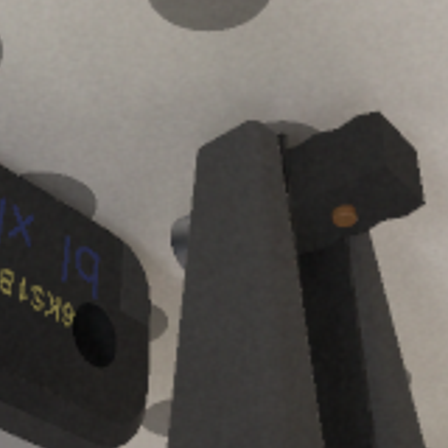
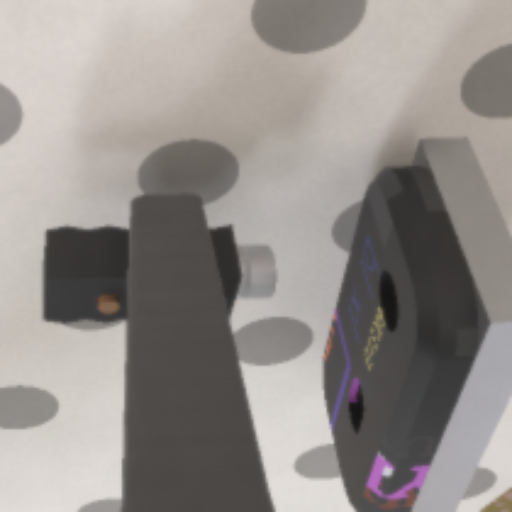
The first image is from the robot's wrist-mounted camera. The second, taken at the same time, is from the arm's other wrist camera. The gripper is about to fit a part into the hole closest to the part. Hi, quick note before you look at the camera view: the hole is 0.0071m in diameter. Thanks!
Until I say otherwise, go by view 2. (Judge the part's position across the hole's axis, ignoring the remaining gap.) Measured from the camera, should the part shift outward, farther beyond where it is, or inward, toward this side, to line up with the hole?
Inward

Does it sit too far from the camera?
Yes.

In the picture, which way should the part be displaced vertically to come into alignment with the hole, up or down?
Down

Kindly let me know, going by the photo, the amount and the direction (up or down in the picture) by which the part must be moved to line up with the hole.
Down, 4.0 mm

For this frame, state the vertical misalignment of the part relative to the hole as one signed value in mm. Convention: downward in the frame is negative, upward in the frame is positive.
+4.0 mm

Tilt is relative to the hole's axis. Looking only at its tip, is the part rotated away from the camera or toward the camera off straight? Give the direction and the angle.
Away from the camera, 4.5°
